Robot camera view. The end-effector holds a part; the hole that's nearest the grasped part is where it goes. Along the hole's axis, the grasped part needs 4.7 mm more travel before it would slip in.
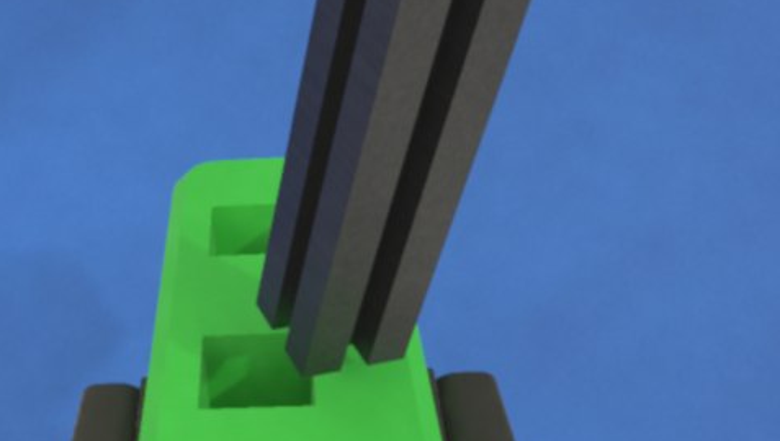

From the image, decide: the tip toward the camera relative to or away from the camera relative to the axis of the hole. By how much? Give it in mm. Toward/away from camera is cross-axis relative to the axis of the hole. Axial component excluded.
toward, 0.5 mm
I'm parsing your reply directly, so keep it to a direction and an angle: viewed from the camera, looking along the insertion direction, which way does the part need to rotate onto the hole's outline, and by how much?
clockwise 24°
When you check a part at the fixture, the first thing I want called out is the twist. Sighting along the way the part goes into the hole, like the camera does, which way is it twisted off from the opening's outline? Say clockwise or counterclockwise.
counterclockwise
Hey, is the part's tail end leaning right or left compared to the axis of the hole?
right
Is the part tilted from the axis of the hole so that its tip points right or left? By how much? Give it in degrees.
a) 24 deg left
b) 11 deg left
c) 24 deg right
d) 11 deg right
b
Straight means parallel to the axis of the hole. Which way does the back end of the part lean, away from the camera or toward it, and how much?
Toward the camera, 3 degrees.
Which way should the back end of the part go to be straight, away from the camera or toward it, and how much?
Away from the camera, 3 degrees.
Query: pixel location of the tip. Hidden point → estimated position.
(328, 330)
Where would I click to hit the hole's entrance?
(256, 369)
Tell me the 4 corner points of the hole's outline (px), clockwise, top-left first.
(202, 335), (310, 332), (315, 405), (197, 409)
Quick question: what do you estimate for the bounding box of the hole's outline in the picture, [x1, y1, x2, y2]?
[197, 332, 315, 409]
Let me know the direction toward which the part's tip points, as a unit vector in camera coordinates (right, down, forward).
[-0.13, 0.73, 0.67]
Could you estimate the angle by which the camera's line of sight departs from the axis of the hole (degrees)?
50 deg
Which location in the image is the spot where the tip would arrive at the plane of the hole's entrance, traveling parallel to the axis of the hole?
(328, 370)
